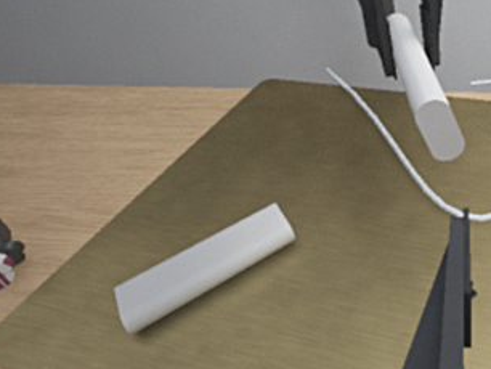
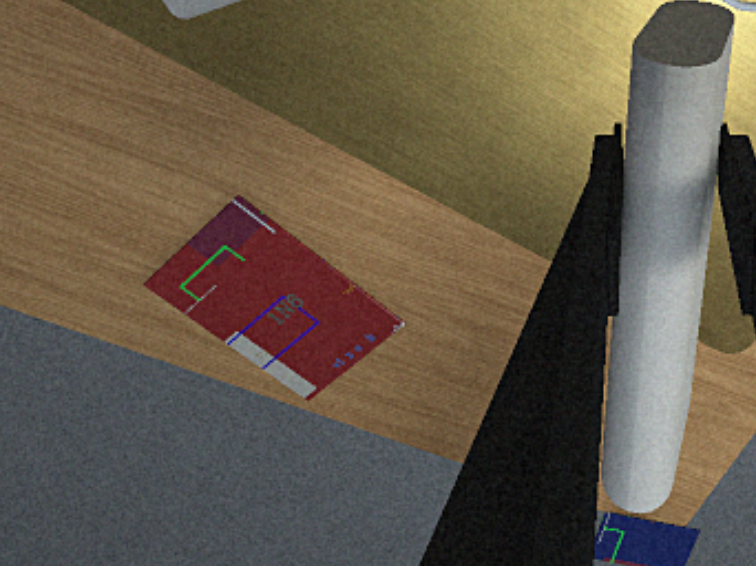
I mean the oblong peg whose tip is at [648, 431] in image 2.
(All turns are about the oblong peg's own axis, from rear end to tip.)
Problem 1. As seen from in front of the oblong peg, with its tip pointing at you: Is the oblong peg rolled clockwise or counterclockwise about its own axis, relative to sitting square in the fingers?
counterclockwise

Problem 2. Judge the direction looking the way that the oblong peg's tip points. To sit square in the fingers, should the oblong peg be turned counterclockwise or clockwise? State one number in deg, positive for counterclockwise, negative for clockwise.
+15

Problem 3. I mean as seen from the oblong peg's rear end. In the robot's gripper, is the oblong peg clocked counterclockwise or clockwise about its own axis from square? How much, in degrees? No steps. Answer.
clockwise, 15°

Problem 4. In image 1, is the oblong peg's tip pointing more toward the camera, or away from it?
toward
